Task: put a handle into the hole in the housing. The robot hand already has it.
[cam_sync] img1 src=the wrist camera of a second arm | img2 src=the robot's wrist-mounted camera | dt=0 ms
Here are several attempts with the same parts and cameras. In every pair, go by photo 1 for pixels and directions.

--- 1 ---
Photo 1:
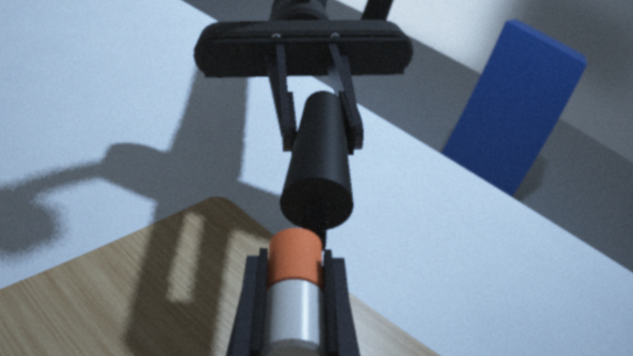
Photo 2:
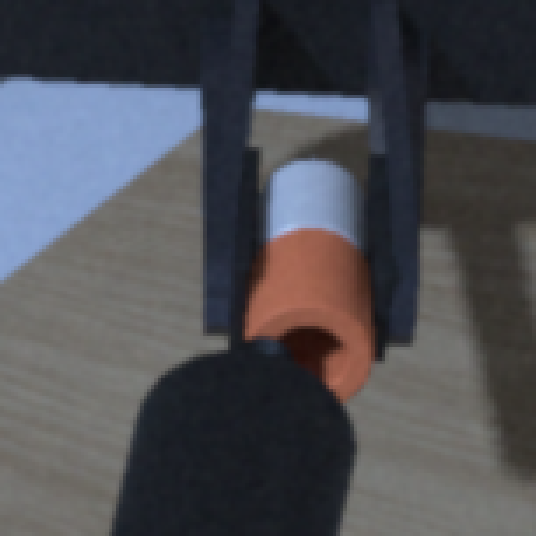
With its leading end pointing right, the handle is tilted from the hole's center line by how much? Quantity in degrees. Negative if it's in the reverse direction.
-4
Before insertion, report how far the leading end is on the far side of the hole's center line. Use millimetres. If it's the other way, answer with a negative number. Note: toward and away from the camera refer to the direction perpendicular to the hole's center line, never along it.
0.7
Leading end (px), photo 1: [313, 246]
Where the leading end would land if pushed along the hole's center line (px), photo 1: [313, 247]
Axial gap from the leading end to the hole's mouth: 0.5 mm

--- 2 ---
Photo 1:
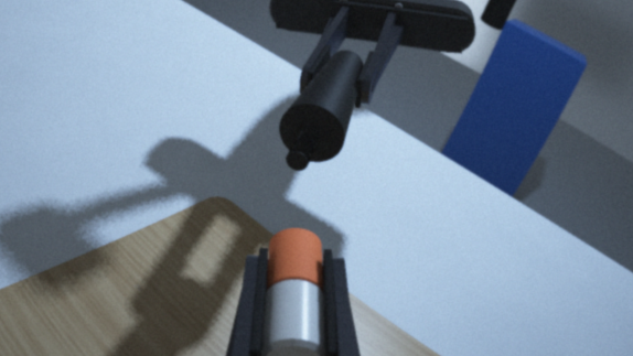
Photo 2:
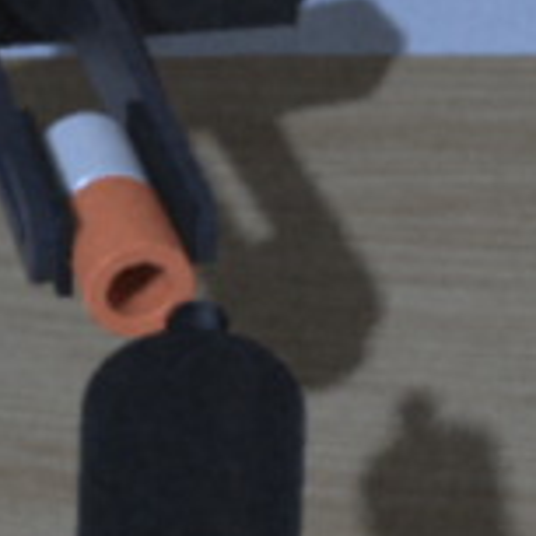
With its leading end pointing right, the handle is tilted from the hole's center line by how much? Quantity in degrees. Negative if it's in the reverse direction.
-17
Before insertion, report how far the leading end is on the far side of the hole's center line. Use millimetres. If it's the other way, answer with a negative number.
-12.8
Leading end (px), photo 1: [296, 161]
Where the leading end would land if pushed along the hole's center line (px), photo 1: [295, 214]
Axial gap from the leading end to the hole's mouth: 26.0 mm

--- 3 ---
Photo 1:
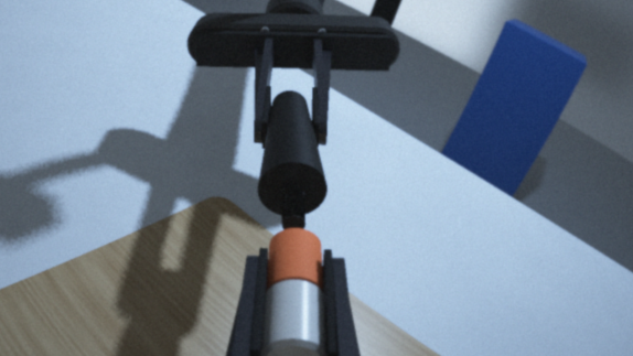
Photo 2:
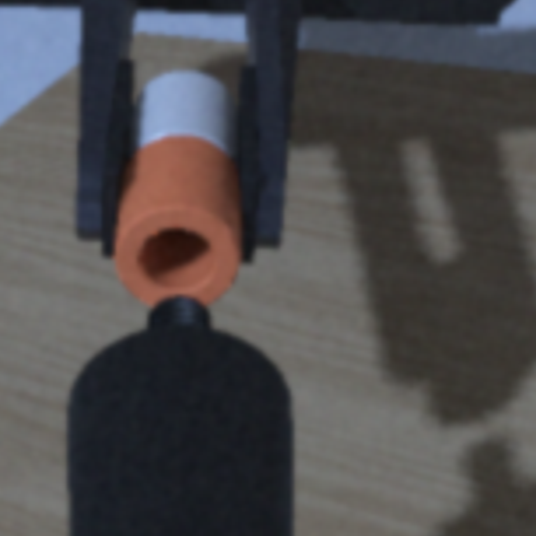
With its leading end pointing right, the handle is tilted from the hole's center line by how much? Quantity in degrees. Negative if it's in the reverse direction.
2
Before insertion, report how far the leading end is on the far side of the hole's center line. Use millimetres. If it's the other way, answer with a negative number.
1.5
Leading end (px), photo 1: [293, 225]
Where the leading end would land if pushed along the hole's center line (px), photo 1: [293, 249]
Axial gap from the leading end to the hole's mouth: 10.7 mm

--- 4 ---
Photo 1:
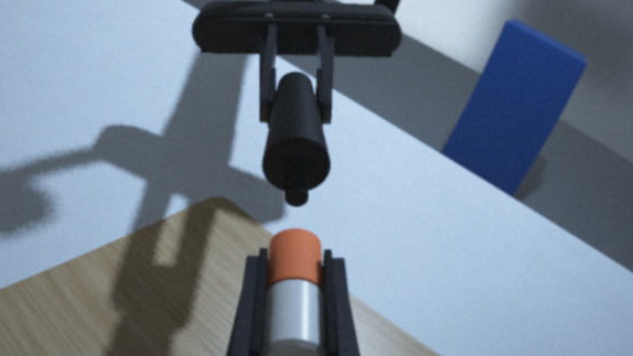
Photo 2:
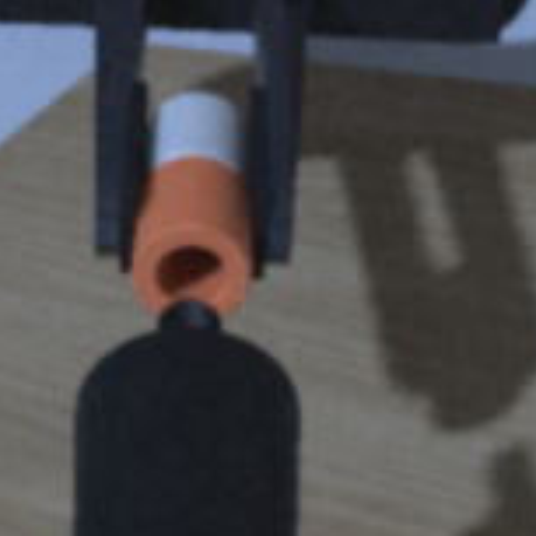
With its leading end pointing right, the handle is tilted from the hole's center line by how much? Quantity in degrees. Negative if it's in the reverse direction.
1
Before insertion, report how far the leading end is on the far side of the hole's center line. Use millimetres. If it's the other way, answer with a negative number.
-4.5
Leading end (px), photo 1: [296, 198]
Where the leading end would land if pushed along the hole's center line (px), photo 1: [296, 235]
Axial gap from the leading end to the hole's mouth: 17.1 mm

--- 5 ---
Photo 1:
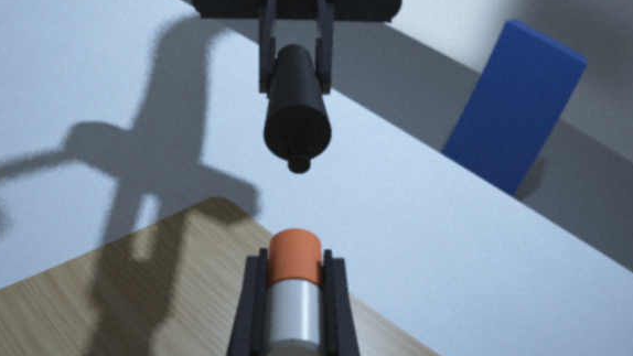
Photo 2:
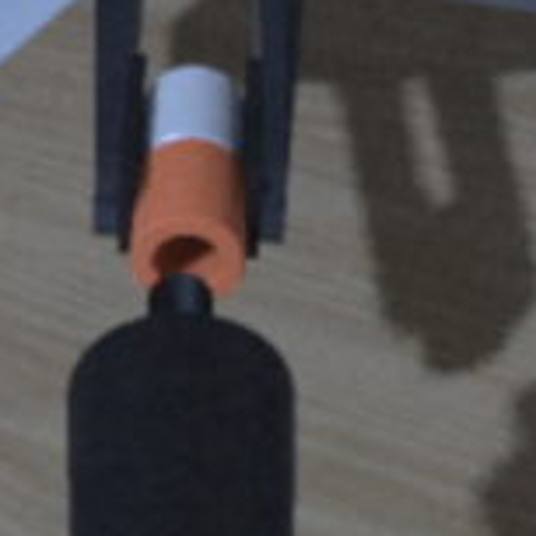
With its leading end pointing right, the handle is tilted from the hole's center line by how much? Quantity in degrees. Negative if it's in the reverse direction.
2
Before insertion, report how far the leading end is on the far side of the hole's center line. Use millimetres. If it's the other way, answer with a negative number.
-13.4
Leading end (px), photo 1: [299, 165]
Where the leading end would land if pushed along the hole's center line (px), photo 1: [299, 213]
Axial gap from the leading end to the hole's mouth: 23.2 mm

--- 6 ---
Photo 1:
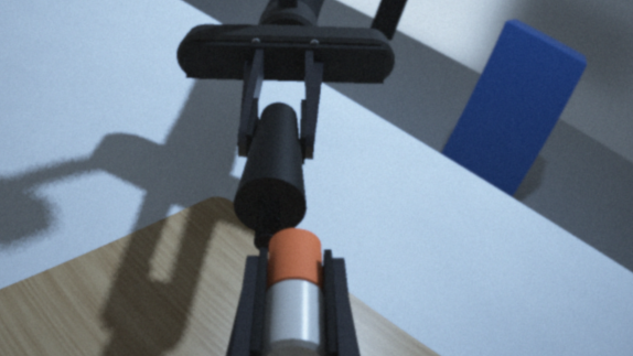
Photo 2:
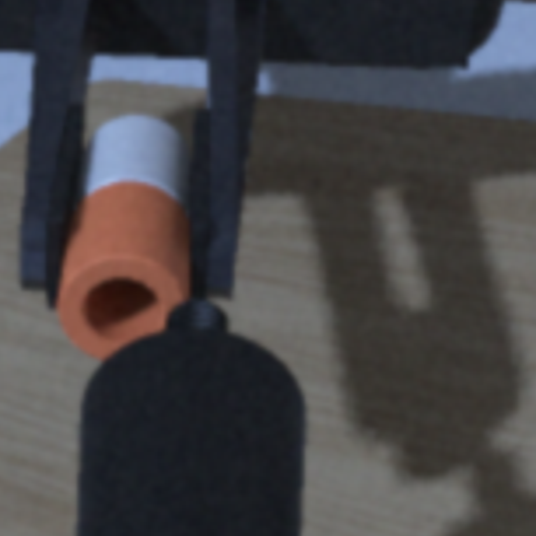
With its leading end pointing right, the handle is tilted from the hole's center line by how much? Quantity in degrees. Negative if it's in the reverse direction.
-1
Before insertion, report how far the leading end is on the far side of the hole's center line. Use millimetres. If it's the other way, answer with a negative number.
0.9
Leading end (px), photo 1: [266, 244]
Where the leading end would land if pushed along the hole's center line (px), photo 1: [266, 246]
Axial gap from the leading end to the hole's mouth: 0.9 mm
